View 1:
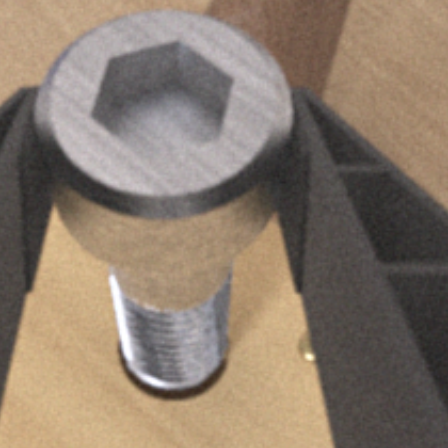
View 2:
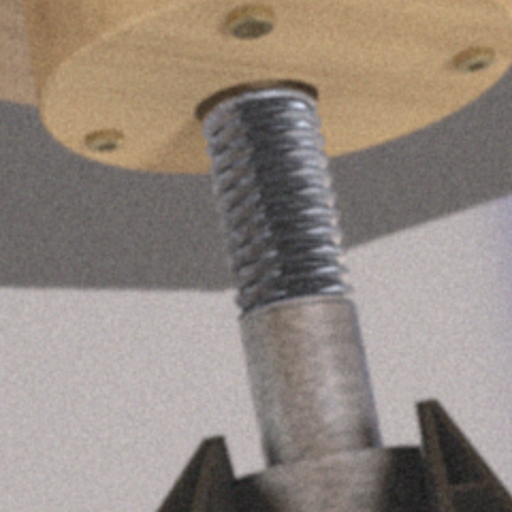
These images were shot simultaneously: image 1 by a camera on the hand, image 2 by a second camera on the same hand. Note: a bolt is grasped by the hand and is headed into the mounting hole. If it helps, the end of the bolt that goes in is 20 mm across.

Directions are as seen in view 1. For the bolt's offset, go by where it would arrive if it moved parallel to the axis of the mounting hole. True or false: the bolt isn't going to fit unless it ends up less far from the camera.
True

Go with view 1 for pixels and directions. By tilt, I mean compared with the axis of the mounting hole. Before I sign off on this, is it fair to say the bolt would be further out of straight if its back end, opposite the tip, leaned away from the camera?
No
